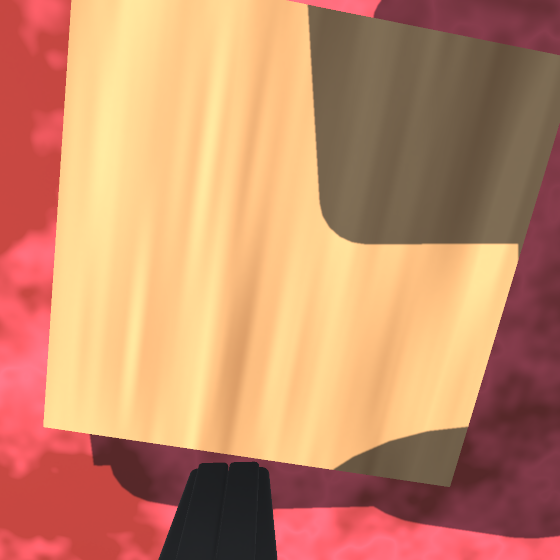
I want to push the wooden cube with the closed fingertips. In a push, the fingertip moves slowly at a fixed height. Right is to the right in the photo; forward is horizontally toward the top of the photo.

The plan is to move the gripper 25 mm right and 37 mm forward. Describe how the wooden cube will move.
It slides, and turns counterclockwise by about 25° (seen from above).
